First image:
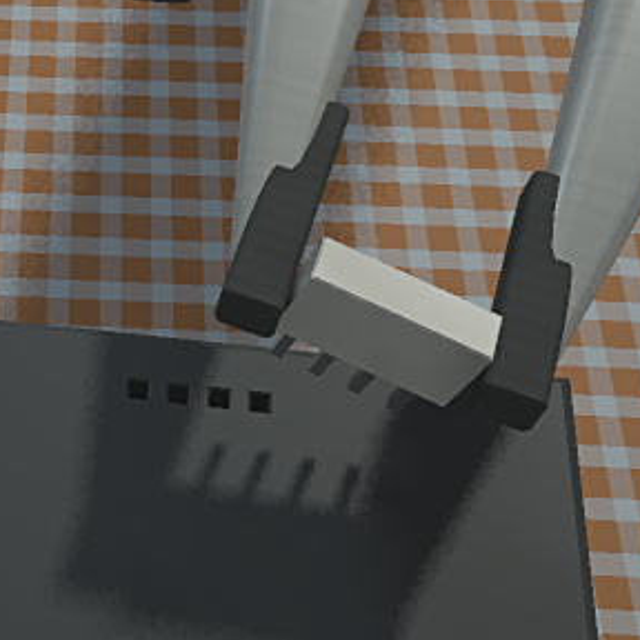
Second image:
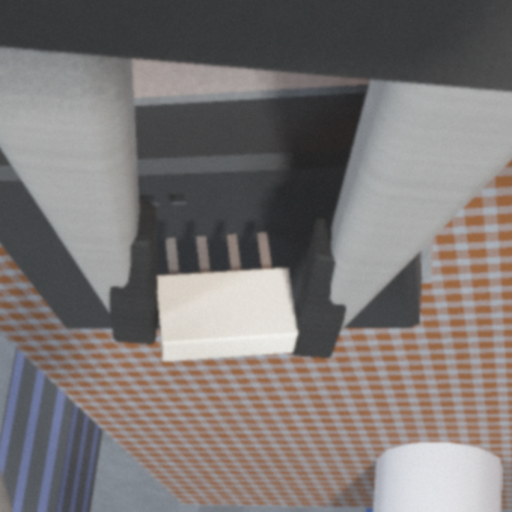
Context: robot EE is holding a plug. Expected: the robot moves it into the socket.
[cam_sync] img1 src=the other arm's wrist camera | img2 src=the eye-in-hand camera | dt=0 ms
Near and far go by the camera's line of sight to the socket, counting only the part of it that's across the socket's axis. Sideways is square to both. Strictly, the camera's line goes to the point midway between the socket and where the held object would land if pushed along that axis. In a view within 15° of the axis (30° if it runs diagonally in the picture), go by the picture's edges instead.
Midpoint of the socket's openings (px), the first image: (199, 395)
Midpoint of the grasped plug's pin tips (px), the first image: (334, 377)
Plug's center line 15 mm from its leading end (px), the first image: (386, 320)
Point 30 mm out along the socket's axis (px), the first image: (227, 273)
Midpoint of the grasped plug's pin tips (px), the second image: (216, 238)
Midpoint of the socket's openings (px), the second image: (134, 200)
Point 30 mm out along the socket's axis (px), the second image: (110, 358)
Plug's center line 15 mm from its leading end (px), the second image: (225, 316)
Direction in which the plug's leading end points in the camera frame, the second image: [-0.11, -0.93, 0.35]
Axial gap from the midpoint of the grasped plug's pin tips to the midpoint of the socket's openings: 8.0 mm
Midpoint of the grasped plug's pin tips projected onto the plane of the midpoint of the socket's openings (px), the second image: (221, 196)
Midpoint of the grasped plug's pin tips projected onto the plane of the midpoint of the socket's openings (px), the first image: (323, 407)
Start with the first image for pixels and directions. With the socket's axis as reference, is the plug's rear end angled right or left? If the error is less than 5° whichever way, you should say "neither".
Right
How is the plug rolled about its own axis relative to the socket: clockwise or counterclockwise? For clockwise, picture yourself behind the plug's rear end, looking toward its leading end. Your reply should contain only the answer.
Clockwise
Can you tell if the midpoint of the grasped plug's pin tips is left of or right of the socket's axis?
Right
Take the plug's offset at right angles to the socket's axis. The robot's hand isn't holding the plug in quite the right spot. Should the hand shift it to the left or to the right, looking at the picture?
It should shift it to the left.
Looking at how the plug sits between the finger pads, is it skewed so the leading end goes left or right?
Left
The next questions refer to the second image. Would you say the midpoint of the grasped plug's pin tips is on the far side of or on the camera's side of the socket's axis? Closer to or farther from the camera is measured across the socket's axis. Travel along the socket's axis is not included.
Camera's side
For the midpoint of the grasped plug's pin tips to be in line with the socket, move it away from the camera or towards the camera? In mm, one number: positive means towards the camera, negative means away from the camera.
-5.4
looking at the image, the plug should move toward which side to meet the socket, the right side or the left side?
the left side
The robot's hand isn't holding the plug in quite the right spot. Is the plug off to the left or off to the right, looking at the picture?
It's off to the right.
